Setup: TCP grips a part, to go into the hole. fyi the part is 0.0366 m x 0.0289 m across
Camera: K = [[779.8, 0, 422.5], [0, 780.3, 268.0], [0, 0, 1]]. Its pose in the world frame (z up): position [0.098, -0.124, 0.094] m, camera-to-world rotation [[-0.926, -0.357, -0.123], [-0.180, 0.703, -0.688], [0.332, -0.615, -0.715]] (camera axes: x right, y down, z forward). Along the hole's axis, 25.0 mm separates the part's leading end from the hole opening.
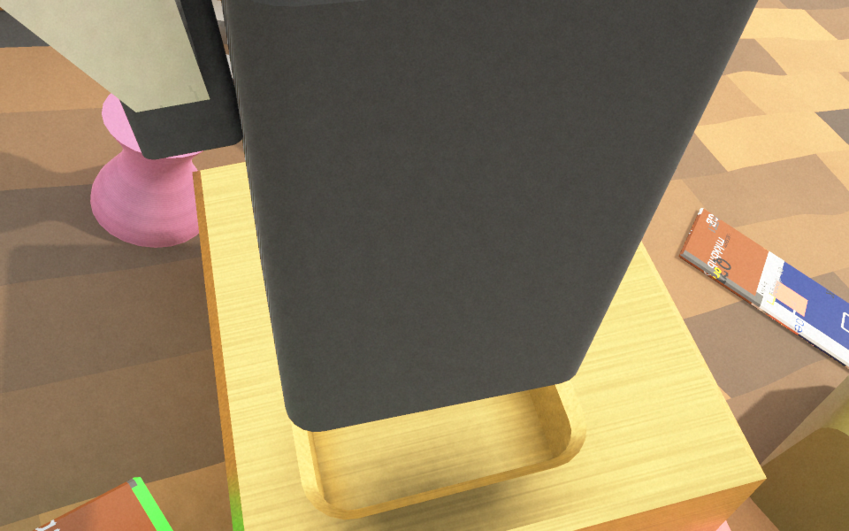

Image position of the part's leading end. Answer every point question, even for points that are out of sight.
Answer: (415, 310)
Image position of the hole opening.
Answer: (427, 383)
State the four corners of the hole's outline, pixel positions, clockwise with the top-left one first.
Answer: (287, 326), (516, 276), (583, 446), (321, 513)
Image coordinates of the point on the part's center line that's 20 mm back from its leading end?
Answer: (428, 209)
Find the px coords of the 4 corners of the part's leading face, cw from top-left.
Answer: (265, 248), (510, 212), (577, 376), (297, 432)
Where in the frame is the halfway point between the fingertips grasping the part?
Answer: (444, 81)
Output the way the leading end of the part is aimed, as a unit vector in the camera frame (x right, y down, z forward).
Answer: [-0.08, 0.59, 0.80]
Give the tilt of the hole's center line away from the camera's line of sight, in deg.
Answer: 27
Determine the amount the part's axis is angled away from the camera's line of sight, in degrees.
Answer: 33
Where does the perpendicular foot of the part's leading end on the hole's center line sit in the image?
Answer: (427, 295)
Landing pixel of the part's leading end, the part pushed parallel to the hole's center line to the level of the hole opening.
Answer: (418, 396)
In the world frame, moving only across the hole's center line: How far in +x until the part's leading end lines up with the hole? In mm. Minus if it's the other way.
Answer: -1
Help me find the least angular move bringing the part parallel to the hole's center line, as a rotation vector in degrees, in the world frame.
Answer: [-2, 5, 0]
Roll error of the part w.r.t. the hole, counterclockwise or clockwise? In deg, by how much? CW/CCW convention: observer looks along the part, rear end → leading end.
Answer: 0°
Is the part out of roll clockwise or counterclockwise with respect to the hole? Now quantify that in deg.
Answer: 0°
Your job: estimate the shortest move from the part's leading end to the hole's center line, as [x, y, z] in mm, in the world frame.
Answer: [-0.9, -2.4, 0.7]
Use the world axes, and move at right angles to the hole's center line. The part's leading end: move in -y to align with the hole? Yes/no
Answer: Yes
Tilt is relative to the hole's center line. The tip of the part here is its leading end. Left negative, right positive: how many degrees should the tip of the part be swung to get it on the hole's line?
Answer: 5°
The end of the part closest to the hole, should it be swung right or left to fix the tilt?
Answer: It should be swung right.
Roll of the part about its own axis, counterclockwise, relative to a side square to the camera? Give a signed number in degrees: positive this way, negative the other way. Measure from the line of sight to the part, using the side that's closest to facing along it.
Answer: +20
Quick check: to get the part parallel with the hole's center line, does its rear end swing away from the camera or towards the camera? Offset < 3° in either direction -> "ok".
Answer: ok
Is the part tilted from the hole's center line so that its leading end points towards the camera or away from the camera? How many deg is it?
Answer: 1° towards
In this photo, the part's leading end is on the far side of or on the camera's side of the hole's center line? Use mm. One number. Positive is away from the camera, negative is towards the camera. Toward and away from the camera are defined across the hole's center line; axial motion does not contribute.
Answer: -2
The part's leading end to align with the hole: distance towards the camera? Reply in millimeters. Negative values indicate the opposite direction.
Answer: -2
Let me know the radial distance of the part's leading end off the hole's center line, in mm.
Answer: 3
